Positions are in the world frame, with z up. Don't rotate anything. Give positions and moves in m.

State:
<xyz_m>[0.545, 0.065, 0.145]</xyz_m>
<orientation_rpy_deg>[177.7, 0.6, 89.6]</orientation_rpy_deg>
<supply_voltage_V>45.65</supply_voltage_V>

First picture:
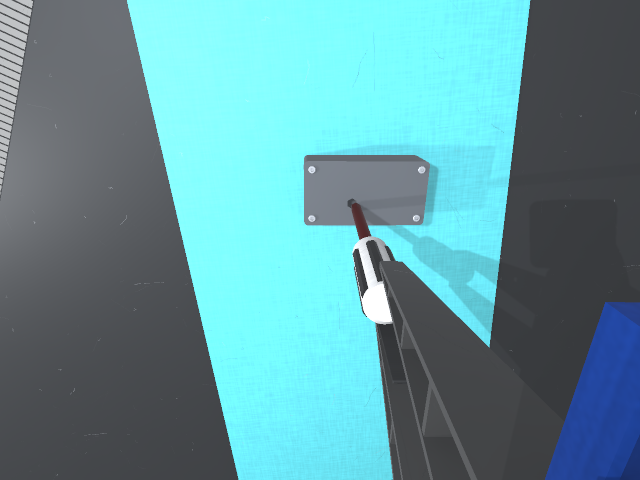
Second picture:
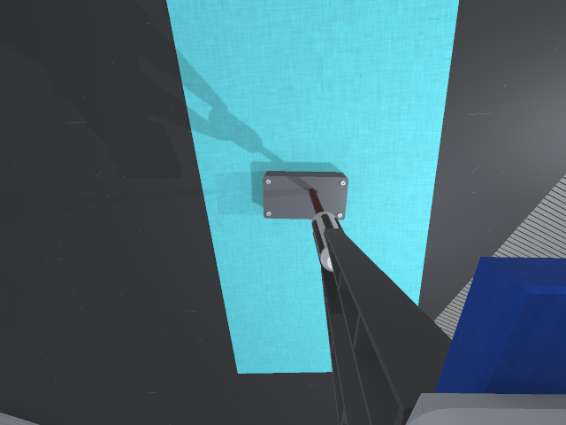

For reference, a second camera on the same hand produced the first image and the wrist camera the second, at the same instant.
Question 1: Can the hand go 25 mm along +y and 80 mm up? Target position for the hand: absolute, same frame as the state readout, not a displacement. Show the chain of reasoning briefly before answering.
Now at [0.545, 0.065, 0.145]
Move by [0.000, 0.025, 0.080]
x: 0.545 + 0.000 = 0.545
y: 0.065 + 0.025 = 0.090
z: 0.145 + 0.080 = 0.225
=> [0.545, 0.090, 0.225]
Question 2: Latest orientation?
[177.7, 0.6, 89.6]
